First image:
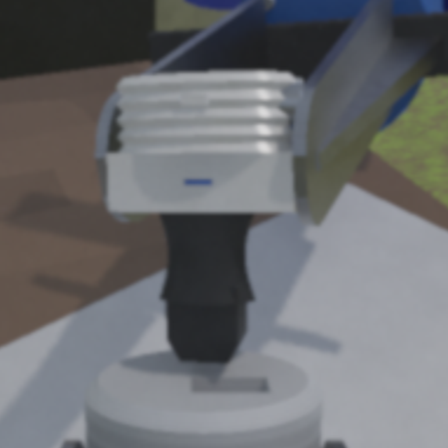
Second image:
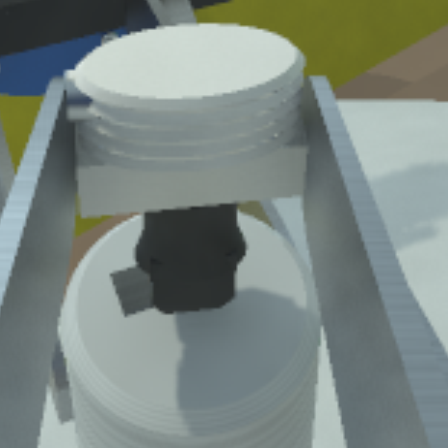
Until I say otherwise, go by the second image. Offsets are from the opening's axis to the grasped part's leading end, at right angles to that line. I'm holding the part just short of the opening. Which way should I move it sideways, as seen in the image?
Left.
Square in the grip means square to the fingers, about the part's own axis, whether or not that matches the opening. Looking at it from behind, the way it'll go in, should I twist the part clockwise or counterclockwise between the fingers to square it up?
clockwise
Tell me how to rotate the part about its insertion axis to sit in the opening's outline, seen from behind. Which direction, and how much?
Counterclockwise, 13 degrees
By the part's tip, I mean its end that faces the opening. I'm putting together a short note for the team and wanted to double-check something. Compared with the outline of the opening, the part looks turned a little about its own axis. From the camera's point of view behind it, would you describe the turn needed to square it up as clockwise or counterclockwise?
Counterclockwise
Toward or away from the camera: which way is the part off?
Toward the camera
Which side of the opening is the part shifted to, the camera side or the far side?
The camera side, 4.9 mm.
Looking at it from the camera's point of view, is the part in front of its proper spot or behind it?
front
